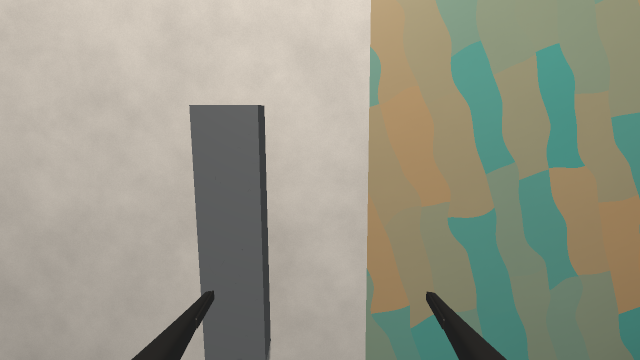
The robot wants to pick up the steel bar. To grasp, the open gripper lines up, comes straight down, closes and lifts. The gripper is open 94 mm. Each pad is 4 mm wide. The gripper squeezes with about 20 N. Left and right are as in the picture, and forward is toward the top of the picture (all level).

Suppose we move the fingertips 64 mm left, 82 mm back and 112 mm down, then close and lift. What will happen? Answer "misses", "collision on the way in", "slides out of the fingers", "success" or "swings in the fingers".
swings in the fingers

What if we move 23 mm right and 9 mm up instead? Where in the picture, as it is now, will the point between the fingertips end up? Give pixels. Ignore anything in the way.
(373, 306)

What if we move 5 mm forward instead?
(320, 284)
